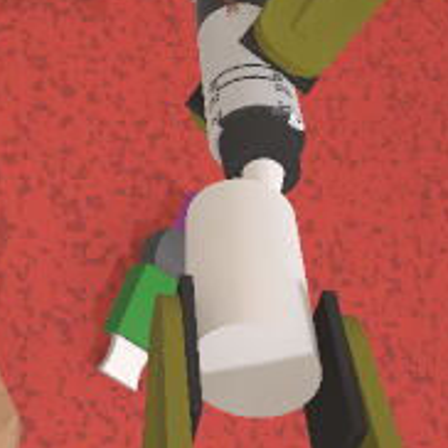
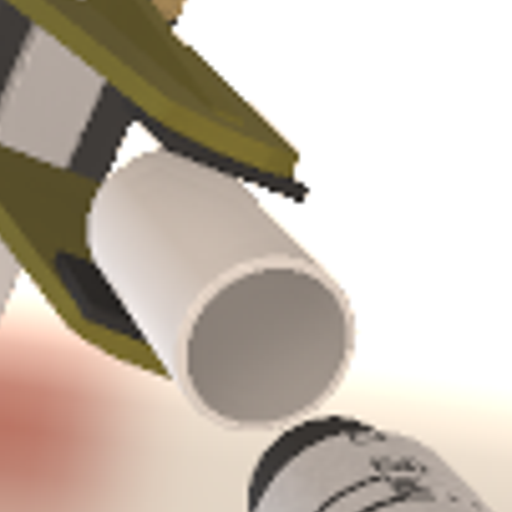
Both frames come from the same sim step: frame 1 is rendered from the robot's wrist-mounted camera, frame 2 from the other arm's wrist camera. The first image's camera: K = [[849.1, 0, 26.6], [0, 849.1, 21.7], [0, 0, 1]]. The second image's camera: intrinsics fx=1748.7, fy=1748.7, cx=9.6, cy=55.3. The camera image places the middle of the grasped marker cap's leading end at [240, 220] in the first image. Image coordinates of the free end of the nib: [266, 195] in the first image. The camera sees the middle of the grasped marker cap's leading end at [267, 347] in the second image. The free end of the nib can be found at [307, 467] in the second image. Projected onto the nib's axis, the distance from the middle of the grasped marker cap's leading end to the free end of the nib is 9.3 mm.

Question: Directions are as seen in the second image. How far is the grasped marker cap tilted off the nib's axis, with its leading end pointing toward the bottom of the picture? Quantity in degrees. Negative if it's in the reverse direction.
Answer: 6.6
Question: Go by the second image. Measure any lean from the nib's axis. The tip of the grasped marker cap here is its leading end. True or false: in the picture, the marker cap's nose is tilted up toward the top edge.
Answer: False
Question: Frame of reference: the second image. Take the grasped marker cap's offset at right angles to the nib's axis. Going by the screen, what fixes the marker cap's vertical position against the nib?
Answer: Bring it lower
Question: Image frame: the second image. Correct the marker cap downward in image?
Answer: Yes
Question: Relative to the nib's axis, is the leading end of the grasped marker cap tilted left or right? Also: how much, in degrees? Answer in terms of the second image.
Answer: 5.1 degrees right
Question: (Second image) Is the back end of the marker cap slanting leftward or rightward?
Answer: It slants leftward.
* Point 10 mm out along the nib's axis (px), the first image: [275, 243]
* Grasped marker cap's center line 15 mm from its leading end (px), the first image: [246, 292]
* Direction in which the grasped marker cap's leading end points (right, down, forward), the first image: [0.17, -0.44, 0.88]
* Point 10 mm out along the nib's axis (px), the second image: [272, 420]
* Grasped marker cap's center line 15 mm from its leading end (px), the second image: [209, 275]
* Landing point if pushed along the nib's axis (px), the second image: [300, 386]
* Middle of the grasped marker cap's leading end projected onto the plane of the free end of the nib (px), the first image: [234, 176]
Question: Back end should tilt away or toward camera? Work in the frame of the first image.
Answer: away
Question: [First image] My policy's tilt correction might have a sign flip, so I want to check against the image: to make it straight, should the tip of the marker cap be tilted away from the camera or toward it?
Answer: The tip should be tilted toward the camera.
